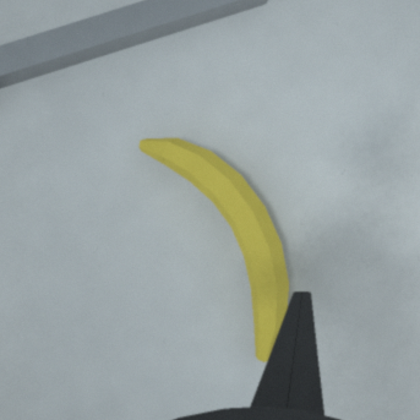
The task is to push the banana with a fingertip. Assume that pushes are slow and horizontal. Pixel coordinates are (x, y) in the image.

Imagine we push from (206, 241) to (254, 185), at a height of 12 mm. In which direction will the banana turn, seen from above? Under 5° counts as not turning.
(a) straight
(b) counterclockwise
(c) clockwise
c
